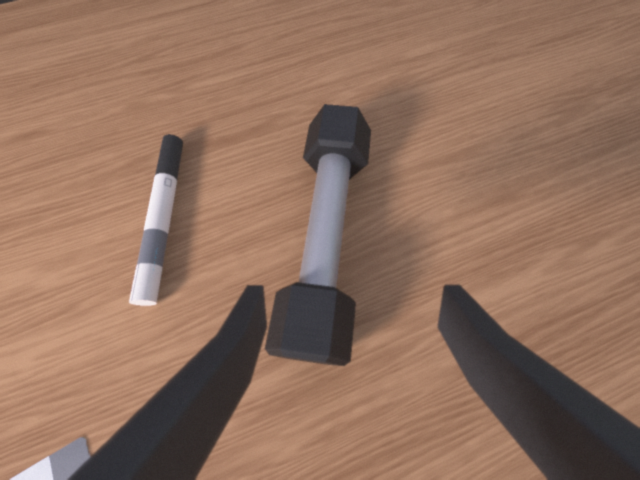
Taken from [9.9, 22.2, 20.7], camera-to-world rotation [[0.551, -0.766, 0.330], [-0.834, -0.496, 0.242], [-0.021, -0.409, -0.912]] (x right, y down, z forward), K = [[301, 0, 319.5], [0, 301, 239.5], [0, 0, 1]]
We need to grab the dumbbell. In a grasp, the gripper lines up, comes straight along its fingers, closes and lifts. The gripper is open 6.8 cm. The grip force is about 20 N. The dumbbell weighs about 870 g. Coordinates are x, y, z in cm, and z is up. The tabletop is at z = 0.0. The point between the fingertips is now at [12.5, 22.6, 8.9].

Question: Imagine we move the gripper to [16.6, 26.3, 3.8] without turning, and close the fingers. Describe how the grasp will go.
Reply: It slips out of the fingers as they lift.

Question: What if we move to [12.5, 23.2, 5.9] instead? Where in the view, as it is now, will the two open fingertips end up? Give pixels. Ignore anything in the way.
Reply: [267, 313] and [408, 313]

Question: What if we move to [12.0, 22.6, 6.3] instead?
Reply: [270, 326] and [416, 326]

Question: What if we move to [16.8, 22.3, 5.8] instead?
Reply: [330, 254] and [459, 254]

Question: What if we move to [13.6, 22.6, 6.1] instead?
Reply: [289, 300] and [429, 300]

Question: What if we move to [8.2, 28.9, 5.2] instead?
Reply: [129, 325] and [263, 325]

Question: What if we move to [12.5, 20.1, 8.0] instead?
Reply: [320, 347] and [492, 347]
